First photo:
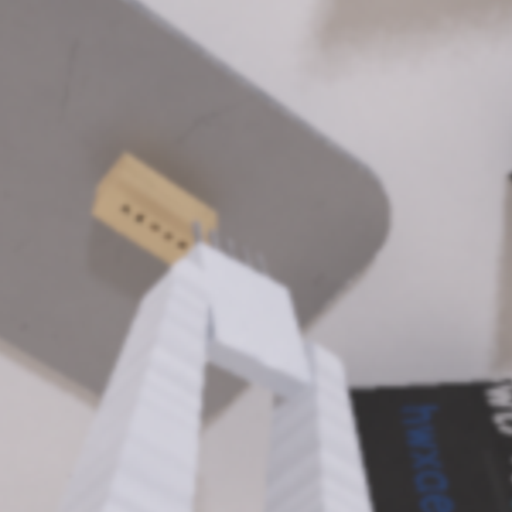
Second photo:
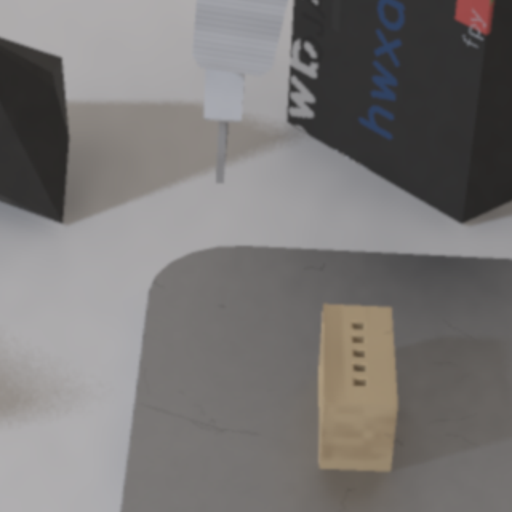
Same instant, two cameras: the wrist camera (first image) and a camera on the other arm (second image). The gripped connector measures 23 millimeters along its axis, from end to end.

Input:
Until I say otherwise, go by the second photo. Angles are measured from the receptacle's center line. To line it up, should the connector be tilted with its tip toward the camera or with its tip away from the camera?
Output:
Tilt it 10° with its tip away from the camera.
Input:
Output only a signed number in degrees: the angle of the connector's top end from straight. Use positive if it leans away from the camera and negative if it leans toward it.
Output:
10
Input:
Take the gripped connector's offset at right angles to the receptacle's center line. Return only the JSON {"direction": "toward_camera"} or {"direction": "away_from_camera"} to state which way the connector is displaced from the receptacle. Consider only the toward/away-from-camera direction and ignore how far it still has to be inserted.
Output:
{"direction": "away_from_camera"}
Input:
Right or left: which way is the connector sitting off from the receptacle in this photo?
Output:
left
